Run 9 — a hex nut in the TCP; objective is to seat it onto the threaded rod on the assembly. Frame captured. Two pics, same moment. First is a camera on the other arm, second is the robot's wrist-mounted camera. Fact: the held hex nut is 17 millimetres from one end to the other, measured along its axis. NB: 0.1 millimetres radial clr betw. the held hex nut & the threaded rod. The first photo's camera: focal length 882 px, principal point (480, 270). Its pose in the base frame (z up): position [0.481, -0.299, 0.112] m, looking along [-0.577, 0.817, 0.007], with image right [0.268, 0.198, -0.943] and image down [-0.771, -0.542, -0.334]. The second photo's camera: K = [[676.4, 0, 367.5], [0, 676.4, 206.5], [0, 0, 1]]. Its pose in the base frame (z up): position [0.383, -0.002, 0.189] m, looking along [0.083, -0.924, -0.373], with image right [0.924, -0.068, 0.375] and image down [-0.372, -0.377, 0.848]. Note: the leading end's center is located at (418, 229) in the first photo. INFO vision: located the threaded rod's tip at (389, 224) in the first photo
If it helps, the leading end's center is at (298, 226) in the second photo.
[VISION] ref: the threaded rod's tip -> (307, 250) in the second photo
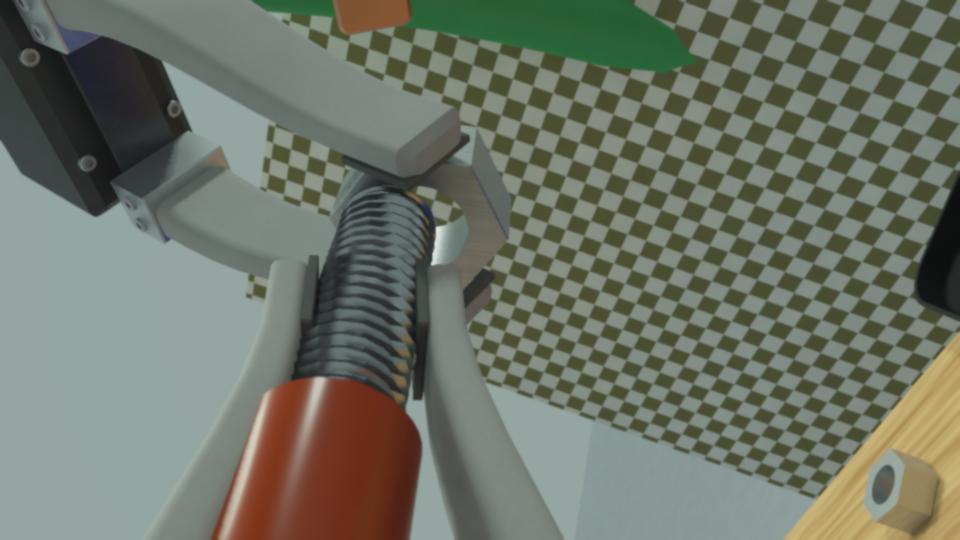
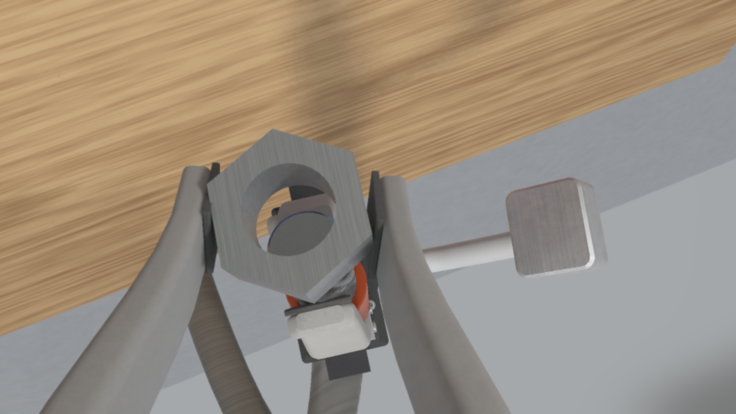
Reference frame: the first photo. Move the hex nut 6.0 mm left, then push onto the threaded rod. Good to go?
Yes. It's already straight, so go ahead.
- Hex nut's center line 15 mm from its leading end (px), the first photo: (426, 192)
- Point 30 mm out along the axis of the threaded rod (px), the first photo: (407, 153)
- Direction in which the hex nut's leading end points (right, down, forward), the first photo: [-0.06, 0.57, -0.82]
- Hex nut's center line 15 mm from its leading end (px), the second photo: (289, 211)
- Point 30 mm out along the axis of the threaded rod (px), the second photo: (292, 221)
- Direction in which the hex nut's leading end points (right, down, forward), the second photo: [0.03, 0.25, 0.97]
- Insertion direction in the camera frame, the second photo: [0.01, 0.25, 0.97]
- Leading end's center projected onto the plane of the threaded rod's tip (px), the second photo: (299, 226)
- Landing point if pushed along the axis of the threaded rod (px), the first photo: (418, 230)
